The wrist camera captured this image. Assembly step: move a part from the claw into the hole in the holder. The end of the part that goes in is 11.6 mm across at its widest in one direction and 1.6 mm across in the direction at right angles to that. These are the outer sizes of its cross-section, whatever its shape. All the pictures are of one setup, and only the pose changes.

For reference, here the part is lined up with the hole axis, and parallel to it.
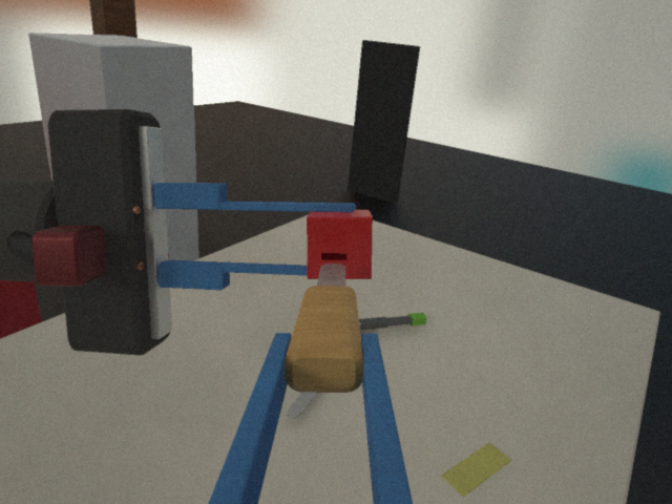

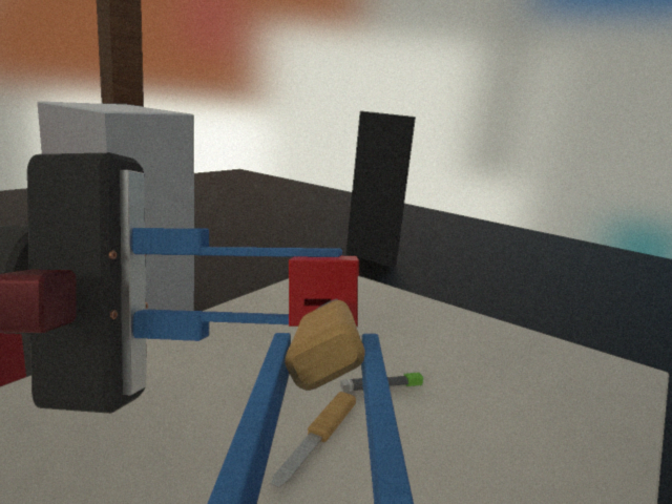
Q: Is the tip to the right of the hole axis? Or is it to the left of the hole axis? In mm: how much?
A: Right, 5.0 mm
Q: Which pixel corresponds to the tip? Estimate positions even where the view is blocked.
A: x=327, y=303
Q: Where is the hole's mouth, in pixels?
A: x=317, y=302
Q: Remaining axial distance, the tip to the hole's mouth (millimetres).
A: Can't tell exactly from nearly end-on: probably 0 to 11 mm. A side view would settle it.

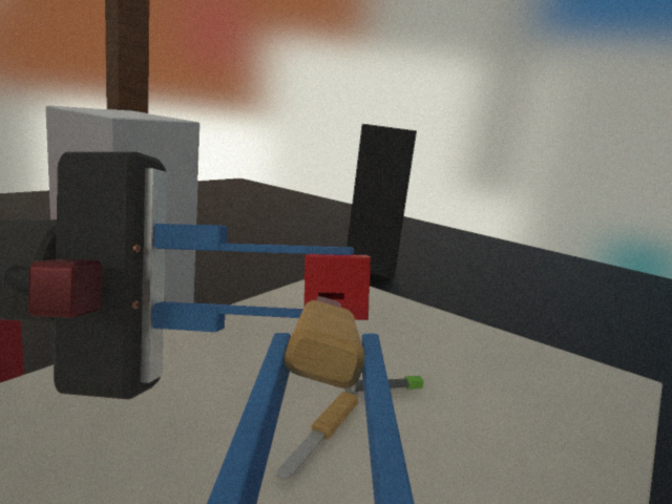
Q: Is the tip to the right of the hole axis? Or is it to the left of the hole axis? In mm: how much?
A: Left, 0.8 mm
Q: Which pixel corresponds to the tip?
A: x=328, y=299
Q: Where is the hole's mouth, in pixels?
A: x=331, y=296
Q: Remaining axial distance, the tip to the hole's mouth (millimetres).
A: Can't tell exactly from nearly end-on: probably 0 to 28 mm. A side view would settle it.
